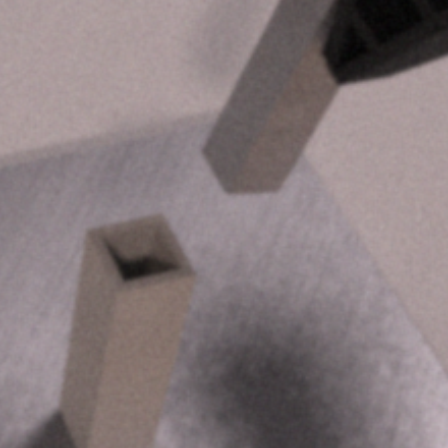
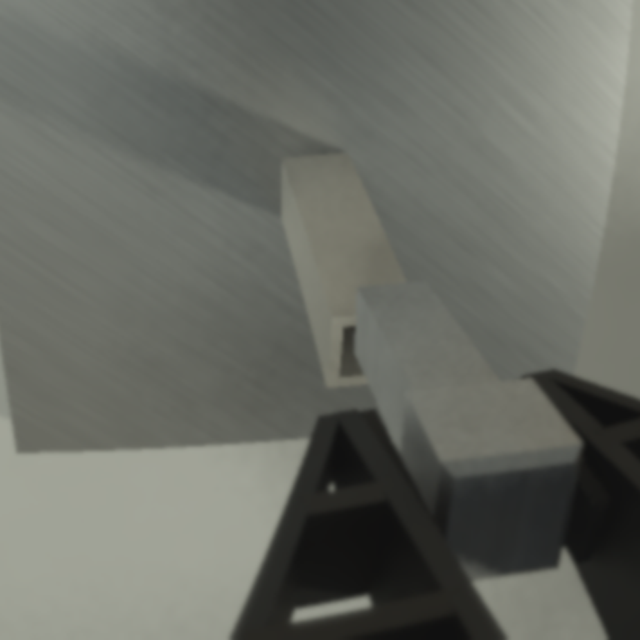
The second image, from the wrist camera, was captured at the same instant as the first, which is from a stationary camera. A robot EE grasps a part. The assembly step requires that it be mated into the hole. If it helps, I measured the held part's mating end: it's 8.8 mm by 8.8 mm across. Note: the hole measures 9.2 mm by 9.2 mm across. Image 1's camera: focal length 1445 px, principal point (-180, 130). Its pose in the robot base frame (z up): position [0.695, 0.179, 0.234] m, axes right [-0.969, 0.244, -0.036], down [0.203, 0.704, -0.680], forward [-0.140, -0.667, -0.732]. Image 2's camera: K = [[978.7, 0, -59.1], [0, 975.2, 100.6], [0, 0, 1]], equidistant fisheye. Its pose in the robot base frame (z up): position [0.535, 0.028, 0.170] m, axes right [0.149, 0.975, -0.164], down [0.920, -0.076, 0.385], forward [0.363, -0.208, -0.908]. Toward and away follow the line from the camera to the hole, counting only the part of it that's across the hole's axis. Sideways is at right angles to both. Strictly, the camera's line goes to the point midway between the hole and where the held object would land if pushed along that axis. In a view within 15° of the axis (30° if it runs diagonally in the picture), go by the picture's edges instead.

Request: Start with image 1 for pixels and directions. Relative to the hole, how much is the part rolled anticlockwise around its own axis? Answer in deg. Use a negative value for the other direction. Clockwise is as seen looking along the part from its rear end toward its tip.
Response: -0.5
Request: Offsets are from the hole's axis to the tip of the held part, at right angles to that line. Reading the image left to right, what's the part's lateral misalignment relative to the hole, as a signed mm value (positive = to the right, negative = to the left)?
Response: +11.1 mm
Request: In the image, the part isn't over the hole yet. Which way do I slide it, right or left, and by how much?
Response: Left, 11.1 mm
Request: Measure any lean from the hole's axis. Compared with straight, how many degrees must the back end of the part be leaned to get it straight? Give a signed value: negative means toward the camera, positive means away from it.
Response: -8.9°
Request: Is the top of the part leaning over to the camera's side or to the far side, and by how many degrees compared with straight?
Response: To the far side, 8.9 degrees.
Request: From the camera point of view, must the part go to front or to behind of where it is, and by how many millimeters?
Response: To front, 9.1 mm
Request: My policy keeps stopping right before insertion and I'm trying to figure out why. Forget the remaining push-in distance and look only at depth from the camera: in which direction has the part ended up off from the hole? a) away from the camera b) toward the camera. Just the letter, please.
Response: a
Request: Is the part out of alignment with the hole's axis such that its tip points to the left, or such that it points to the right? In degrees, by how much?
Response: left, 11.1°
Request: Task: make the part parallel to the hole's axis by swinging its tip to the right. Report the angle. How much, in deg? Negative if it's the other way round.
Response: 11.1
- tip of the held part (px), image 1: (238, 173)
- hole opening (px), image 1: (140, 252)
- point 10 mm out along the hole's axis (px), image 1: (149, 209)
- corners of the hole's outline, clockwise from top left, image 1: (100, 235), (157, 222), (181, 268), (123, 282)
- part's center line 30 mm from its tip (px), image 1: (326, 15)
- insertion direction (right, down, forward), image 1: [0.04, 0.68, 0.73]
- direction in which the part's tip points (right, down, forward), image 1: [-0.20, 0.72, 0.66]
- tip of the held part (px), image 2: (389, 316)
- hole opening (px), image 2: (372, 349)
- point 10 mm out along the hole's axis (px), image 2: (386, 394)
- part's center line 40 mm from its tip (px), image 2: (482, 479)
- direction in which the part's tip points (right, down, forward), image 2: [0.21, -0.15, 0.97]
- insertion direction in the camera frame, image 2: [0.16, -0.39, 0.91]
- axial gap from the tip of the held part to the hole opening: 11.8 mm
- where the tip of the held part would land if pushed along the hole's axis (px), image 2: (369, 265)
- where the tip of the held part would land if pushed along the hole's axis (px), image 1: (224, 224)
